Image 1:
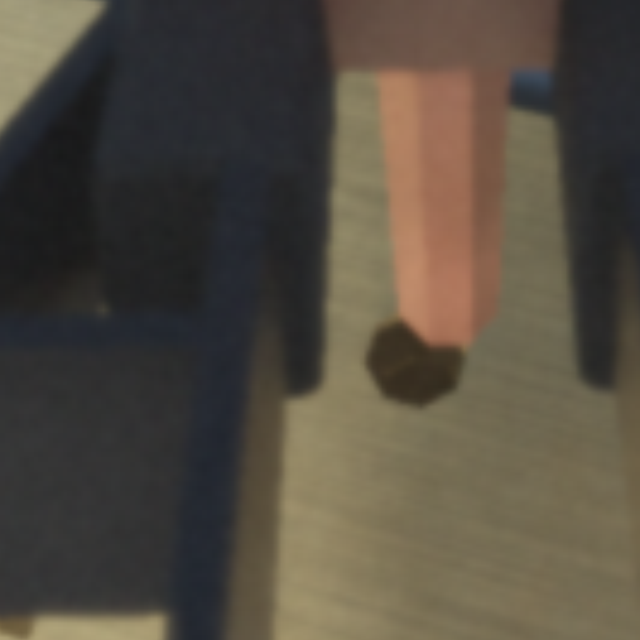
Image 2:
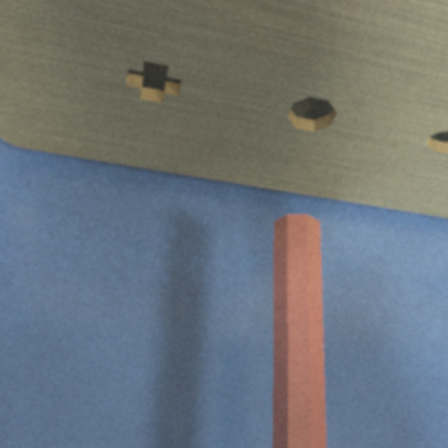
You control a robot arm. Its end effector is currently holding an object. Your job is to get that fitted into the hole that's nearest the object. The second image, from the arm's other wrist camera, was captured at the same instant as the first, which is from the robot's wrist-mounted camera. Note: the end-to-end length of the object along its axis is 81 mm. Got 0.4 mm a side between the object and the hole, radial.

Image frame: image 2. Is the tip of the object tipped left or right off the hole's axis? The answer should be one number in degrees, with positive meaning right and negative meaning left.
0
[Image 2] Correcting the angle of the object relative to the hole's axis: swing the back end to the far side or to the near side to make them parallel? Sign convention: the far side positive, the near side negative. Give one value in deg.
0
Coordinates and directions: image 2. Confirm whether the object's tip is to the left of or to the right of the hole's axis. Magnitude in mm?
left, 3 mm
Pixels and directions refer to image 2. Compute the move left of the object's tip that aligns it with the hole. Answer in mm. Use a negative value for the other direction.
-3
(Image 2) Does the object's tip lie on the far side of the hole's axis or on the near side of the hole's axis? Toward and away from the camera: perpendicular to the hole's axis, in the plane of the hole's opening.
near side
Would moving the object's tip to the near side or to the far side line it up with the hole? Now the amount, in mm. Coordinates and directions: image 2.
far side, 1 mm
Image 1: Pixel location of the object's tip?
[448, 295]
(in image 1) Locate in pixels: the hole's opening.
[415, 356]
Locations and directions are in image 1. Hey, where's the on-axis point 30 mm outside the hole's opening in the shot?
[405, 242]
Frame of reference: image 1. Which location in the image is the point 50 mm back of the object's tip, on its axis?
[442, 27]
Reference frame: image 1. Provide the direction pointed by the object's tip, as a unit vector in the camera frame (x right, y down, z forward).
[0.03, 0.42, 0.91]
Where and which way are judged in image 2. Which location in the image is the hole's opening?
[312, 114]
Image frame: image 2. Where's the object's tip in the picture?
[297, 226]
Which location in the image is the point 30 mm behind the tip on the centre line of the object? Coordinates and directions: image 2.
[299, 431]
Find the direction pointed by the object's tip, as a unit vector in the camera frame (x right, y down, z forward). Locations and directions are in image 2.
[-0.02, -0.92, 0.39]
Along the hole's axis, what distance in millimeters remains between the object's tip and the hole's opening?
21 mm
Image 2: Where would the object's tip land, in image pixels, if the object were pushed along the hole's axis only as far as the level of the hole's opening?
[295, 109]
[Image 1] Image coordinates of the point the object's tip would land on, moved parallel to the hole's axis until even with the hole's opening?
[451, 371]
